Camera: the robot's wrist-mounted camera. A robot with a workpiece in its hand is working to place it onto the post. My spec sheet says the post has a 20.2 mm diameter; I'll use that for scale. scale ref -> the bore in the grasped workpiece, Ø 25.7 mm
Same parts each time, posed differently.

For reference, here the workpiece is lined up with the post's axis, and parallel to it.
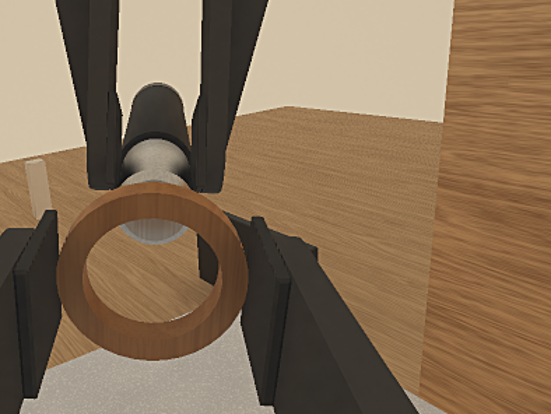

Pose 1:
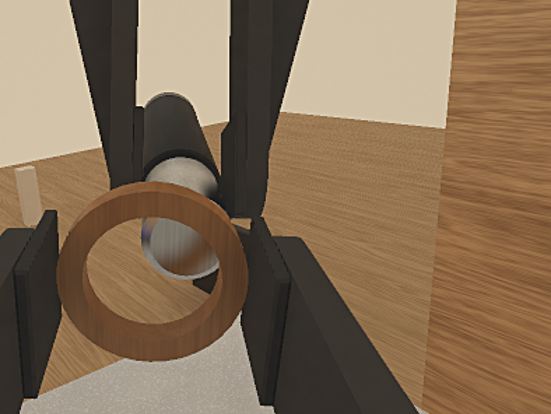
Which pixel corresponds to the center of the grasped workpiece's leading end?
[152, 267]
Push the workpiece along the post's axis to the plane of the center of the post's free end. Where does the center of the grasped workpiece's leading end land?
[152, 243]

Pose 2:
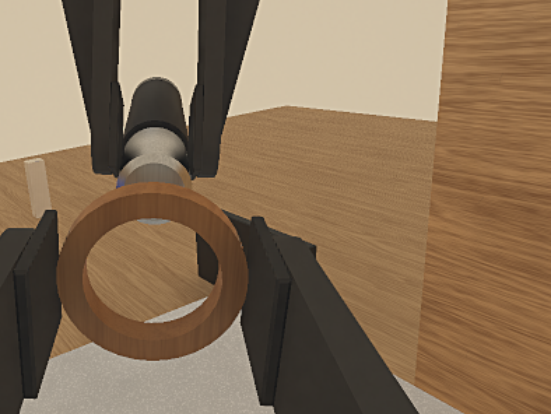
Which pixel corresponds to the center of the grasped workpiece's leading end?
[152, 266]
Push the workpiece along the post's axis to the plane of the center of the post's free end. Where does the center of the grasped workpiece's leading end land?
[154, 195]

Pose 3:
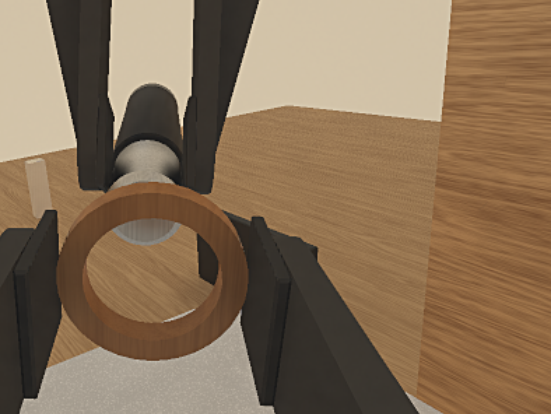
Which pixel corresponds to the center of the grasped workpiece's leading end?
[152, 266]
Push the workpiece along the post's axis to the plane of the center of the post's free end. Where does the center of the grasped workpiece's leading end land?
[154, 209]
